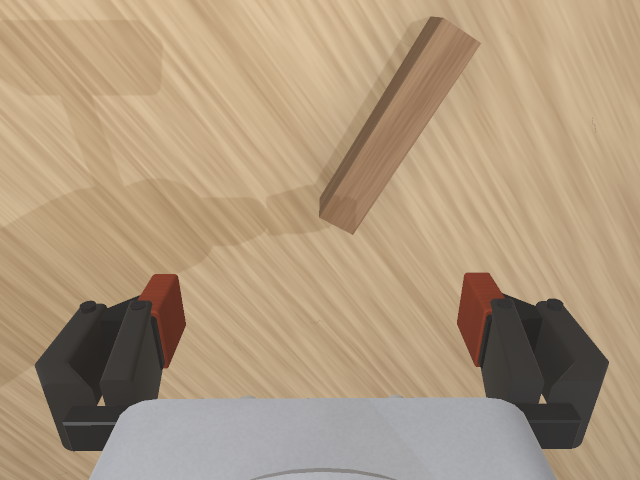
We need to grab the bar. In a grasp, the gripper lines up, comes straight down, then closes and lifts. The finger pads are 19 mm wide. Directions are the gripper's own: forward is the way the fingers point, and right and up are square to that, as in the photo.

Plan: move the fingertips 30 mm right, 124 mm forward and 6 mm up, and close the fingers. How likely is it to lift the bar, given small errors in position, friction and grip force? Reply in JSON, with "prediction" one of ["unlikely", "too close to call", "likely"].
{"prediction": "too close to call"}

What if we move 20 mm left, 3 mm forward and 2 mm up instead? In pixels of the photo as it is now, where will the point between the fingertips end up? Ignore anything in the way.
[265, 290]

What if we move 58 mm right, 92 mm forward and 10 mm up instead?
[433, 182]
